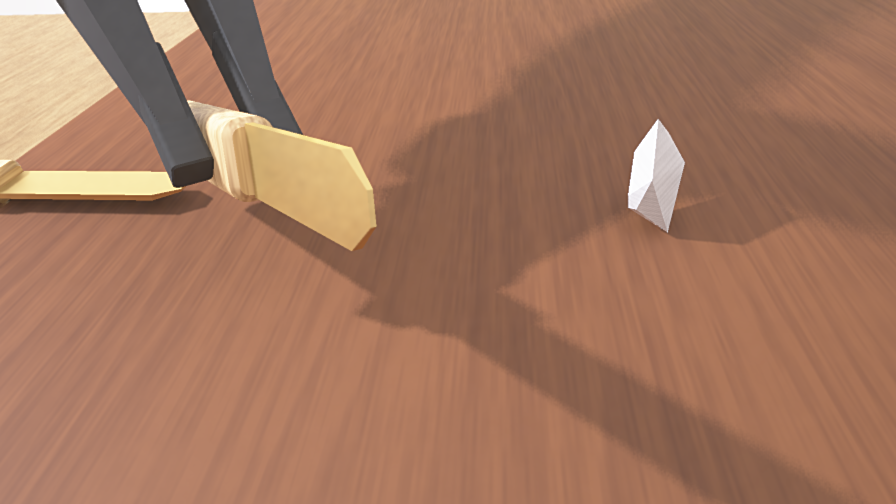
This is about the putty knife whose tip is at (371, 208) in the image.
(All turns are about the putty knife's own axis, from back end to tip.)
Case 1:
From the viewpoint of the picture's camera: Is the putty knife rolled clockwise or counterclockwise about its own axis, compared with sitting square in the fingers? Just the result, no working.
Clockwise
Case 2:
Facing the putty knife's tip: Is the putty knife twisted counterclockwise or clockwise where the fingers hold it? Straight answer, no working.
Clockwise
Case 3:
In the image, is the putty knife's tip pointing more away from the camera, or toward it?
Toward
